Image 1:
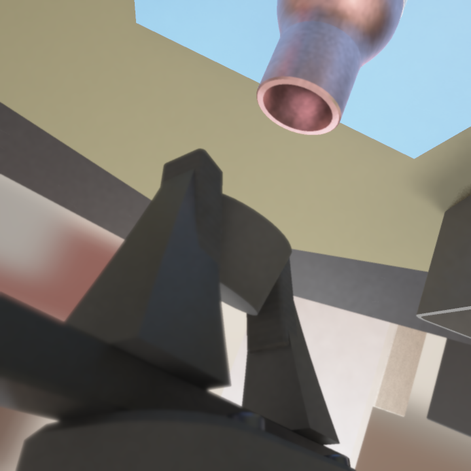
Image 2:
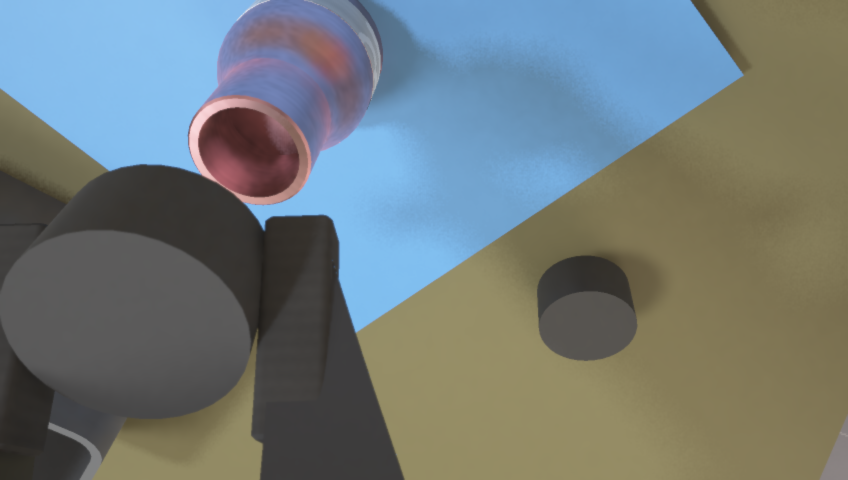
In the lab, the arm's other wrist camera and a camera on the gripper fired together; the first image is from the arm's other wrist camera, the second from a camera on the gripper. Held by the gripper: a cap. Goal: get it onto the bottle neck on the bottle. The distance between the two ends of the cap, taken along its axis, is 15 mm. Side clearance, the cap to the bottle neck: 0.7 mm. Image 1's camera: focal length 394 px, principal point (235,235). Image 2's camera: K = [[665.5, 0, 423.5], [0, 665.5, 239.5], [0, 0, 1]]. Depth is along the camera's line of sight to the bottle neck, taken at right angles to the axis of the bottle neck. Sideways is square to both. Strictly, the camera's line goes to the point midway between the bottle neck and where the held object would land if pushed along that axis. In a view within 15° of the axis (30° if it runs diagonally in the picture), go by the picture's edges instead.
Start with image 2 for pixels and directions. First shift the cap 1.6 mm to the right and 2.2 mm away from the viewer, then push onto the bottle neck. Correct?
No. Tilt the cap's tail end 3° to the left and 9° away from the viewer, pivoting on its leading end. Then make that move, and push it straight on.
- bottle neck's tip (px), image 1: (297,109)
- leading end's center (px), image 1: (240,224)
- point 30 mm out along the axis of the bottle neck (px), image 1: (251,222)
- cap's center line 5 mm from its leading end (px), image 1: (228,242)
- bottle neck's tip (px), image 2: (248,154)
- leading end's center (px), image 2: (170,255)
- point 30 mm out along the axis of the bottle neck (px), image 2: (177,268)
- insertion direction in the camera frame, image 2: [0.10, -0.60, 0.79]
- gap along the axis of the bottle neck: 30.8 mm
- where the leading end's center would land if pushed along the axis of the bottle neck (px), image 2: (246,139)
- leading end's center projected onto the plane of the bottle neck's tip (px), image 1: (287,109)
